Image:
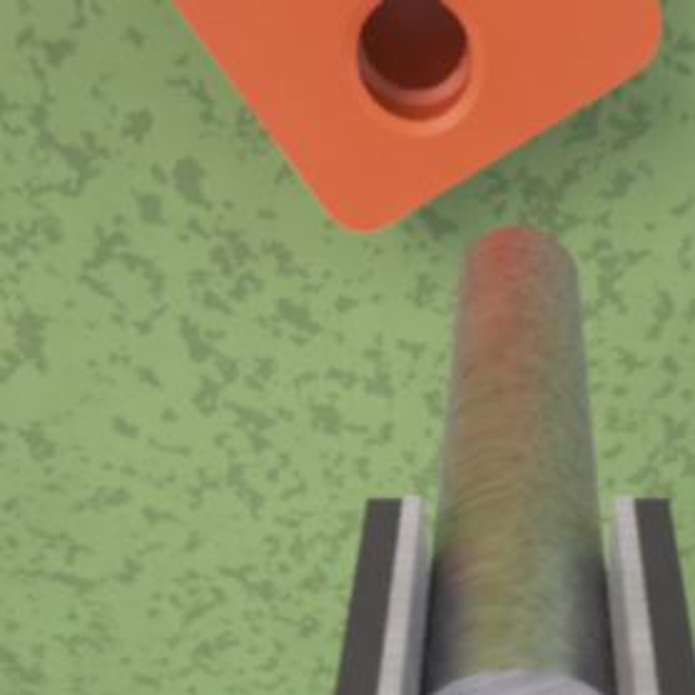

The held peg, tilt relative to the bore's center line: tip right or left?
Right
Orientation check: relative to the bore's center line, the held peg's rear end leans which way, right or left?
Left
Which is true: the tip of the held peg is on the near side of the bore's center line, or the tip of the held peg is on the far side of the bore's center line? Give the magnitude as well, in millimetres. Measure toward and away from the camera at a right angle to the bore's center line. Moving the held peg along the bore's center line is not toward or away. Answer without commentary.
18.0 mm to the far side
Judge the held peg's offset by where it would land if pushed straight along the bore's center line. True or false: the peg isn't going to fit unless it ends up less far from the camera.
True
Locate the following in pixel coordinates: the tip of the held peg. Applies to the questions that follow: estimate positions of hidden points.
(518, 286)
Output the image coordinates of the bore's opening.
(414, 62)
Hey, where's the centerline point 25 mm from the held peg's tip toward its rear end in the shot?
(518, 385)
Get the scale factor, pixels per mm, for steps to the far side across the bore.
6.9
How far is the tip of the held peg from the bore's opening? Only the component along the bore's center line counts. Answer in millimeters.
41.6 mm
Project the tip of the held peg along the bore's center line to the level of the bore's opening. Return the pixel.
(497, 167)
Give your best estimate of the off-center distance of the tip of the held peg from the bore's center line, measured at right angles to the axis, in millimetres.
21.7
